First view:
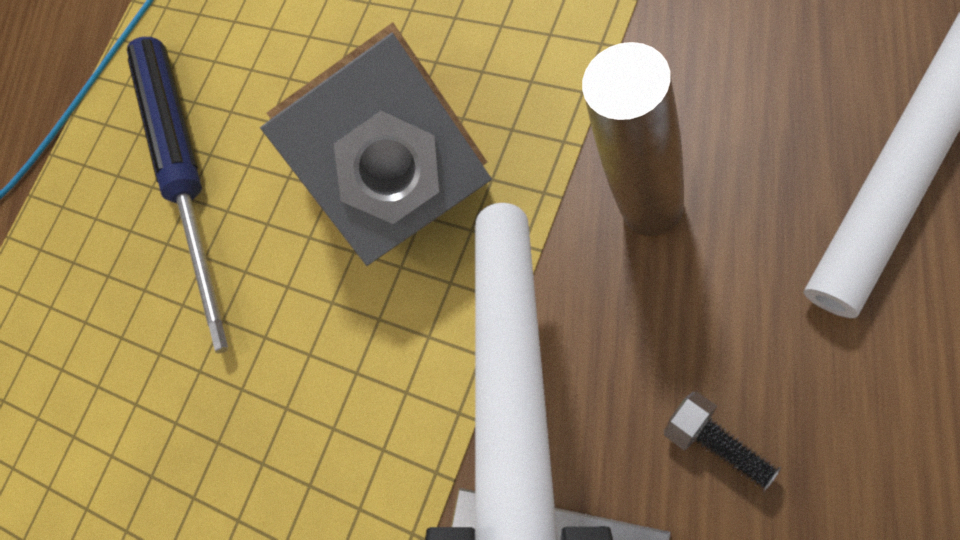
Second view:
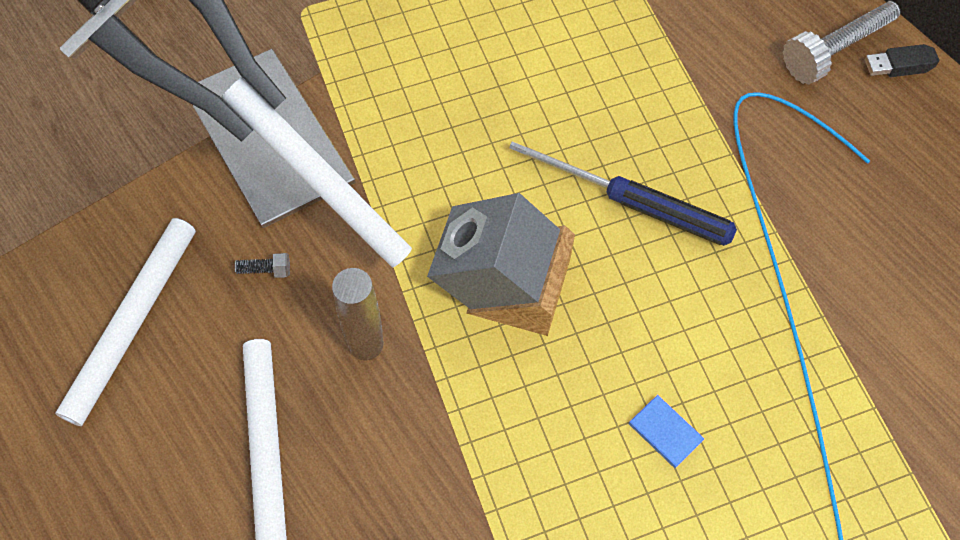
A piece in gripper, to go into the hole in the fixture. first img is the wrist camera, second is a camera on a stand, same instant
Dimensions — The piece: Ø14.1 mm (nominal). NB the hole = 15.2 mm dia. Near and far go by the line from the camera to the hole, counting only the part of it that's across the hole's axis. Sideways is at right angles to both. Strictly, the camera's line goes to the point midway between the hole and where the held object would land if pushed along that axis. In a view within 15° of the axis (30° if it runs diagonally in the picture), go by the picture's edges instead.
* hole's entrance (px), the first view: (387, 168)
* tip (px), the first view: (502, 224)
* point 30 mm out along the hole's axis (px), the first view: (387, 189)
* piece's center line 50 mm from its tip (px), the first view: (508, 360)
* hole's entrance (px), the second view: (463, 232)
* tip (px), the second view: (401, 257)
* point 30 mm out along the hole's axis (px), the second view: (423, 200)
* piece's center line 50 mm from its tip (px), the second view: (331, 187)
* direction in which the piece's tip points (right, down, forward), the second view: [0.68, 0.69, 0.24]
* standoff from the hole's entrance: 10.0 mm
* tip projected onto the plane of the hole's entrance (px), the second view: (414, 267)
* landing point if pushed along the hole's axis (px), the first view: (496, 216)
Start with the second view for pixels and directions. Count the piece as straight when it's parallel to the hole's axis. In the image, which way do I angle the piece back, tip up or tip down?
Tip up
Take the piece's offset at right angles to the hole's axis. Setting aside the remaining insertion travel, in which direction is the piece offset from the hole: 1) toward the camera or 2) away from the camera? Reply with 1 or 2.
2
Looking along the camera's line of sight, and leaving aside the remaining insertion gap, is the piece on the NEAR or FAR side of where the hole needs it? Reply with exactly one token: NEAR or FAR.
FAR
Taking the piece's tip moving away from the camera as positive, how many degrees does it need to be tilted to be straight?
21.8°
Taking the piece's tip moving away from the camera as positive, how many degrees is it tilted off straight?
-21.8°
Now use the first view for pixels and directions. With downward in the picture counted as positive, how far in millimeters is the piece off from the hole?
+14.0 mm
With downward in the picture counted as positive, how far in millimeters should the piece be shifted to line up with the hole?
-14.0 mm
